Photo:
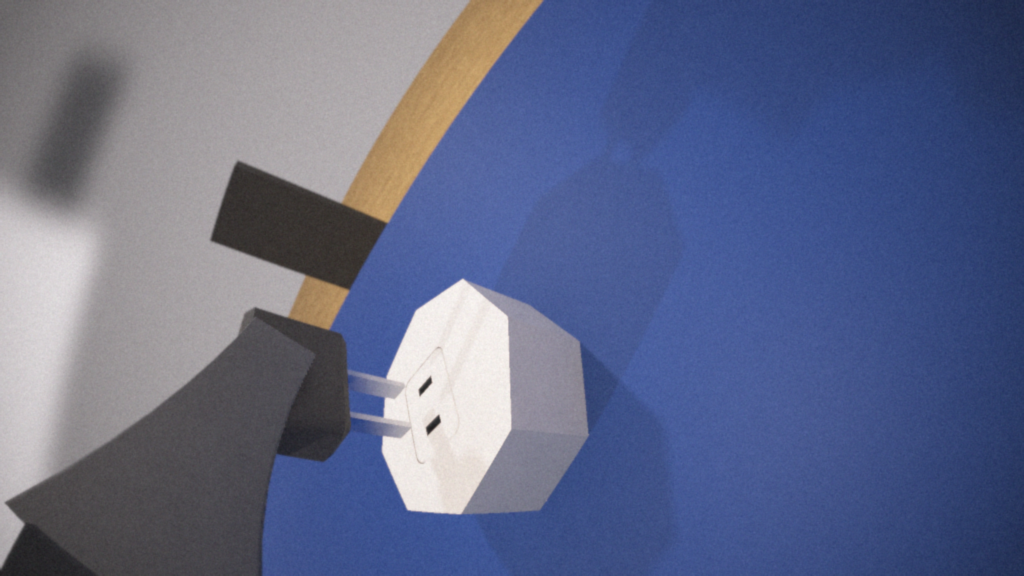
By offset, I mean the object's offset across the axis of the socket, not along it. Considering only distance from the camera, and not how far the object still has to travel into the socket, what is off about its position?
It is too far from the camera
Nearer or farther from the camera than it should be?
farther
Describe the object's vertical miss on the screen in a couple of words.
Too far down
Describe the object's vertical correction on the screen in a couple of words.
Move it up
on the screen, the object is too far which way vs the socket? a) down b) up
a
